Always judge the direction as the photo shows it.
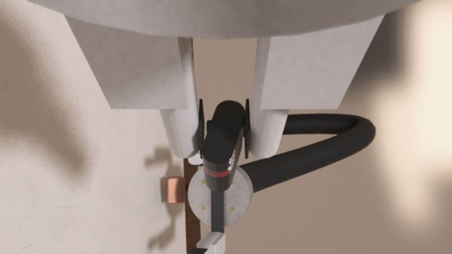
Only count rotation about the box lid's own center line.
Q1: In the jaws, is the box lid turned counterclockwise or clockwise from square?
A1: Clockwise
